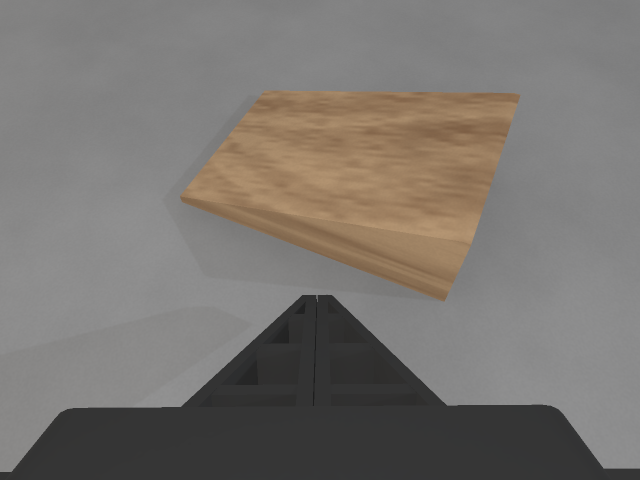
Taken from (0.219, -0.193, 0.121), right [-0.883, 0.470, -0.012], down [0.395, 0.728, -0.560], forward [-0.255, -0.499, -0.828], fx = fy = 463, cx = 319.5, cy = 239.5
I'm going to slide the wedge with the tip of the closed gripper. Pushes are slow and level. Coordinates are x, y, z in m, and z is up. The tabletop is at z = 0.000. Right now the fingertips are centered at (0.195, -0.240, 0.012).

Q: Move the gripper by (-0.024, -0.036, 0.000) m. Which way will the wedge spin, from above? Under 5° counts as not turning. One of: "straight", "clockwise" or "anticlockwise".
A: clockwise

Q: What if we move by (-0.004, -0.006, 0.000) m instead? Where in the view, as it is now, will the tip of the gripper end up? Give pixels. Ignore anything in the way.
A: (321, 282)

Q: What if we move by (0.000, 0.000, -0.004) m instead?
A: (317, 313)

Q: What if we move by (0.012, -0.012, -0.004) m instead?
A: (257, 297)
